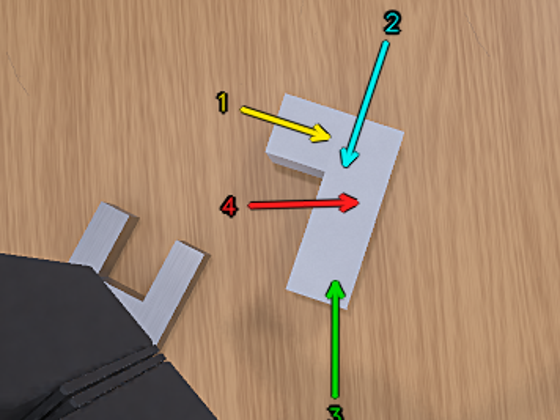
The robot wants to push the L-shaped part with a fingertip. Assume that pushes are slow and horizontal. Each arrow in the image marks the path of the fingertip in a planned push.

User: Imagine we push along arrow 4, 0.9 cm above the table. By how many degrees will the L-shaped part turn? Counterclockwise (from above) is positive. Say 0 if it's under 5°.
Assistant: 30
